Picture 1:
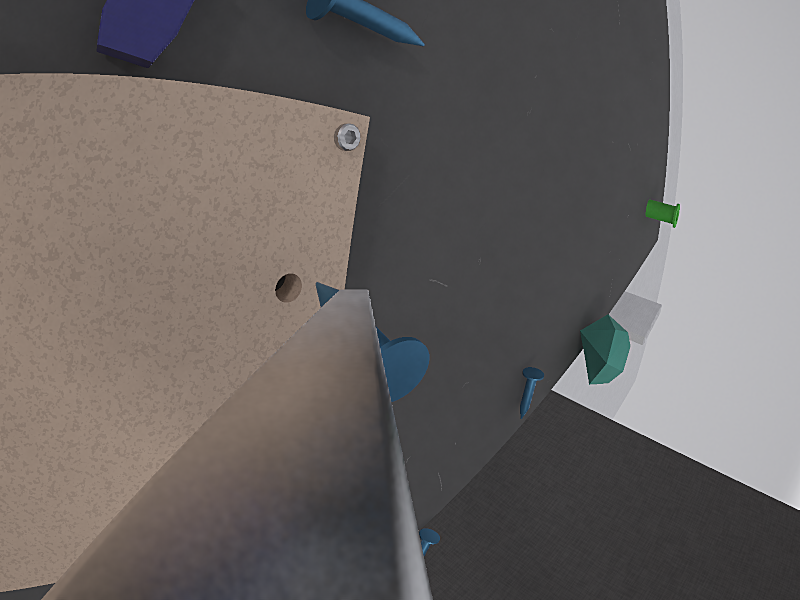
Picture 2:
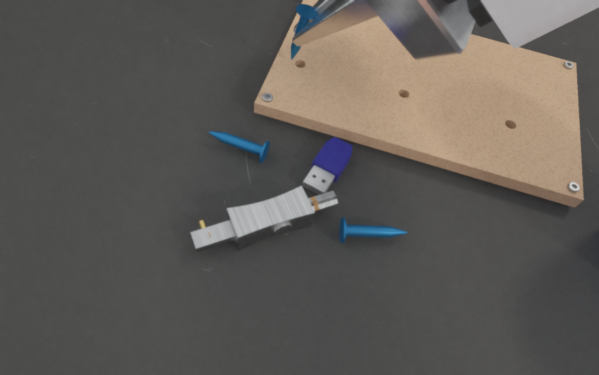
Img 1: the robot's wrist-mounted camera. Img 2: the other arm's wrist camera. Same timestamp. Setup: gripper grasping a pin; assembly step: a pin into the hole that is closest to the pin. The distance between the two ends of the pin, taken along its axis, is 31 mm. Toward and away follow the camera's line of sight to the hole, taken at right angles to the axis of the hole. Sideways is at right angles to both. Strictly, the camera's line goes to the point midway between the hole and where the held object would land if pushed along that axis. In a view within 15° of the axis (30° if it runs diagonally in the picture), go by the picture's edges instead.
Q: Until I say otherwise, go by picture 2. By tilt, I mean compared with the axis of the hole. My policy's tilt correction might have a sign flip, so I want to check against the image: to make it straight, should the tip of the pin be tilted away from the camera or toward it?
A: The tip should be tilted away from the camera.
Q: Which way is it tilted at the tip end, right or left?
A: left
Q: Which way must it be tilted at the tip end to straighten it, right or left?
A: right
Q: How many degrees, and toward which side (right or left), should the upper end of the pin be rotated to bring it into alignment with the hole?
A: 9° to the left
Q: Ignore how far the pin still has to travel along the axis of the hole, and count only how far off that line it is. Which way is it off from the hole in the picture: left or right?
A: Left
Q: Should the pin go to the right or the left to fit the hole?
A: It should go to the right.
